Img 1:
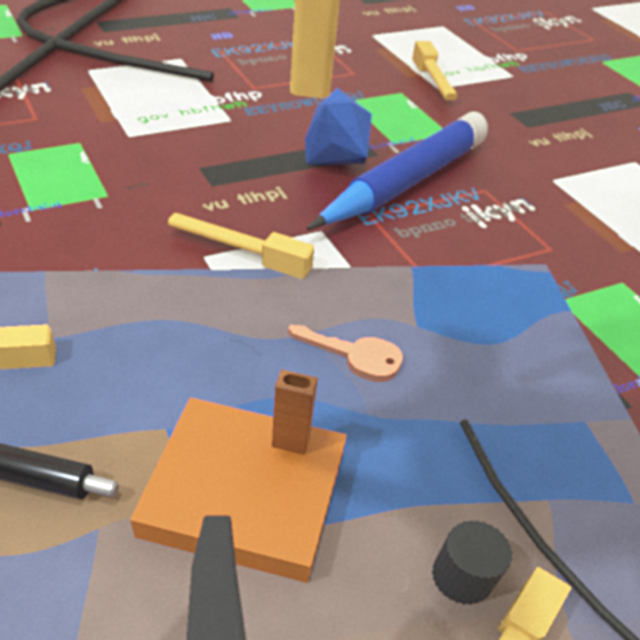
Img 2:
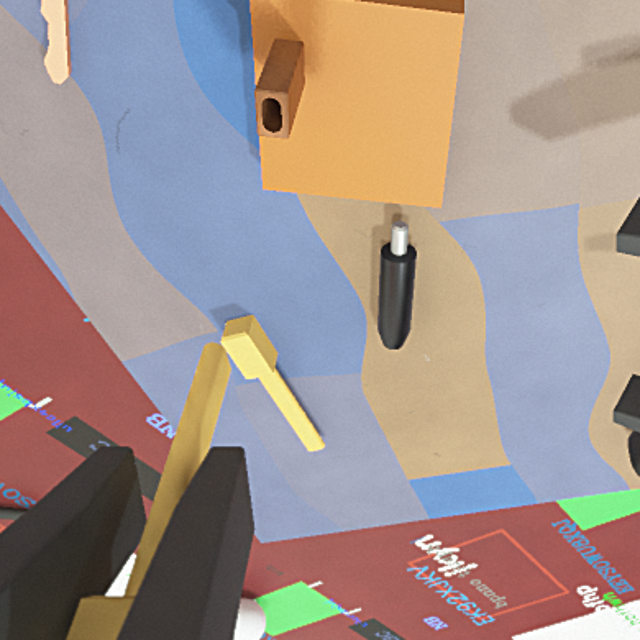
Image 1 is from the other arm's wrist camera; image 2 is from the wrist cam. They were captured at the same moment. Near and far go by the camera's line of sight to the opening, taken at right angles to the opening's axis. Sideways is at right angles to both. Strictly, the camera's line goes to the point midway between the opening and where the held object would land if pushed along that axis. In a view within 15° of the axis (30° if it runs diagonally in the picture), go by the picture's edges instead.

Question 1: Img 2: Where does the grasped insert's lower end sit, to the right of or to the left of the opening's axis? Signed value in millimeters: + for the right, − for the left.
4.3
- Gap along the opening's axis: 83.6 mm
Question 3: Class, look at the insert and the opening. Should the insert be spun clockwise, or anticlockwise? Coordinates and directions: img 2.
clockwise
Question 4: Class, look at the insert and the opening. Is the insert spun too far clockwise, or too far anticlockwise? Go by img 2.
anticlockwise
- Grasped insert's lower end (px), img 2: (217, 359)
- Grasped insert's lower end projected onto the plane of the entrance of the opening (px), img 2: (287, 126)
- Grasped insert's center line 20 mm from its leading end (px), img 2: (191, 446)
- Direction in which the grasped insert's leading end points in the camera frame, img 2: [0.00, -0.73, 0.68]
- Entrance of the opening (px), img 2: (271, 115)
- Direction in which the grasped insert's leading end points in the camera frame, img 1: [-0.06, 0.58, 0.81]
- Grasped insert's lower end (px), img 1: (309, 92)
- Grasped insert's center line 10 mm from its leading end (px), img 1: (314, 34)
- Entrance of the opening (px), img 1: (296, 381)
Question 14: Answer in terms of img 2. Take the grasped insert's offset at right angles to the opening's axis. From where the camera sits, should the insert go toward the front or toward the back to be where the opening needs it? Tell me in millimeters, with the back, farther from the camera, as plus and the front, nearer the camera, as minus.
-1.3 mm
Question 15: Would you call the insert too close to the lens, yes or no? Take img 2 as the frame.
No
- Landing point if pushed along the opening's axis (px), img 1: (285, 387)
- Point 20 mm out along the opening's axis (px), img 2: (257, 157)
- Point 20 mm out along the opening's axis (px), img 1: (301, 330)
